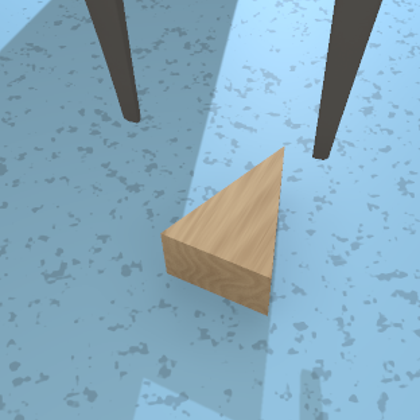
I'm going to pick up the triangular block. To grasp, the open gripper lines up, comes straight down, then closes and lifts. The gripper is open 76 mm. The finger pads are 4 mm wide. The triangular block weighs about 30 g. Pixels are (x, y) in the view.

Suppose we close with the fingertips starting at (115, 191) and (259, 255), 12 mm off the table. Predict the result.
A finger hits the triangular block on the way in.
